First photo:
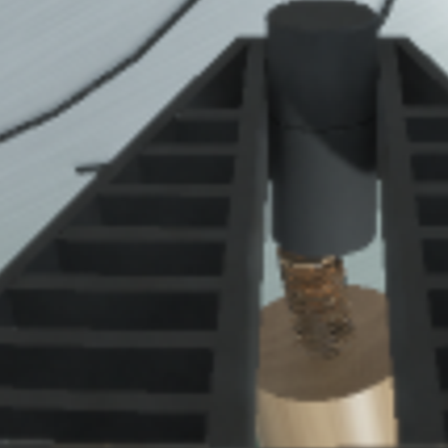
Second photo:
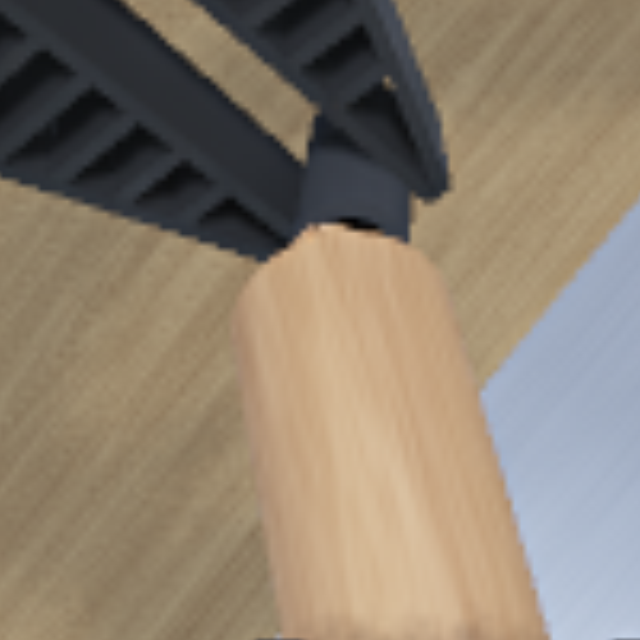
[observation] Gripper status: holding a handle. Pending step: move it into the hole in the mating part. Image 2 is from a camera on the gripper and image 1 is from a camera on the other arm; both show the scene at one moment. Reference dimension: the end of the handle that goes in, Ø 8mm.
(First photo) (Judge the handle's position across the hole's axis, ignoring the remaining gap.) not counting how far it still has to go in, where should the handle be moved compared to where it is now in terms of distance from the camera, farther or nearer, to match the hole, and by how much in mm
farther, 2 mm
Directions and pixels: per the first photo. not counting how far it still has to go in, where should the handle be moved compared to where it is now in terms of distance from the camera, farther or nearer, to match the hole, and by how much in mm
farther, 2 mm
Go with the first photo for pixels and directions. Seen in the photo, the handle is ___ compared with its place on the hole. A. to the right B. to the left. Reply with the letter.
B
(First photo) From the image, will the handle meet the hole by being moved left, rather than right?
No
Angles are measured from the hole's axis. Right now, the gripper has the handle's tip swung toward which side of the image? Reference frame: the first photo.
Left
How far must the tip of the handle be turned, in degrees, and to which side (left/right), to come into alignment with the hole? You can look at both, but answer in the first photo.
8 degrees, right
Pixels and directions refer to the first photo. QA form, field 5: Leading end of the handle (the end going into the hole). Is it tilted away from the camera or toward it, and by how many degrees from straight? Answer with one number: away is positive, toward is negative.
-7°
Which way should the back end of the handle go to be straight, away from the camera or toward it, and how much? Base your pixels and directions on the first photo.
Toward the camera, 7 degrees.
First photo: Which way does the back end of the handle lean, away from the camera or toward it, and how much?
Away from the camera, 7 degrees.
